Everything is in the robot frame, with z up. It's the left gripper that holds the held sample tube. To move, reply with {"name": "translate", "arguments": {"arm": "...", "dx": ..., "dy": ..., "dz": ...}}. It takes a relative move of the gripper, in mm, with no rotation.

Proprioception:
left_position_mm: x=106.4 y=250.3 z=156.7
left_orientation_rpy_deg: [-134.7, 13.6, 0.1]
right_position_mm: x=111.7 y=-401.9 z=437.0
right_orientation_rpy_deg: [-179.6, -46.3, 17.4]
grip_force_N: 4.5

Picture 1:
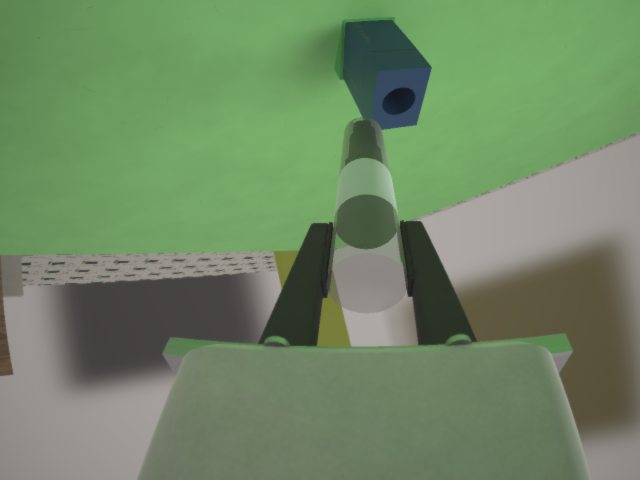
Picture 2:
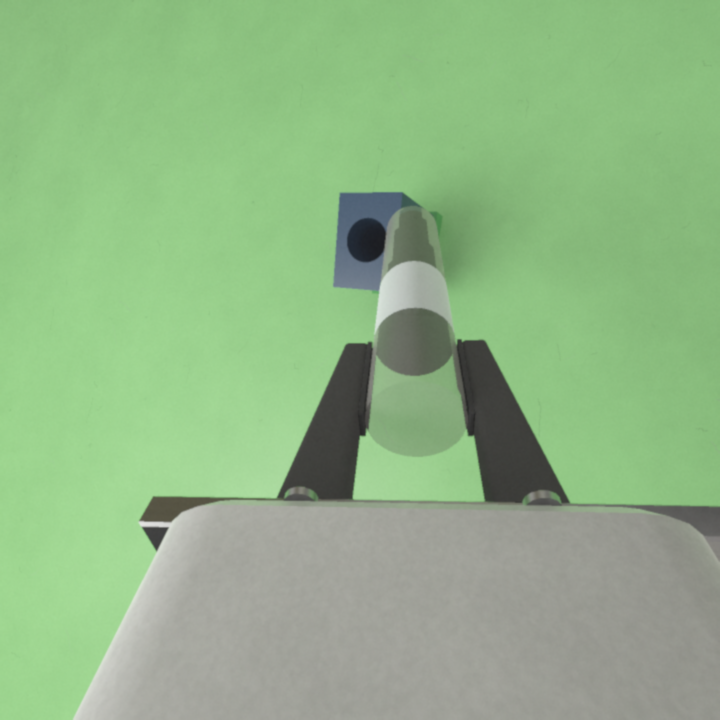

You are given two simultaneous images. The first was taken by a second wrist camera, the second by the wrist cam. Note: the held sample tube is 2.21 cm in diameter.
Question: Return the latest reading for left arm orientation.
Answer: [-134.7, 13.6, 0.1]

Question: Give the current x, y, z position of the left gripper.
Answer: x=106.4 y=250.3 z=156.7
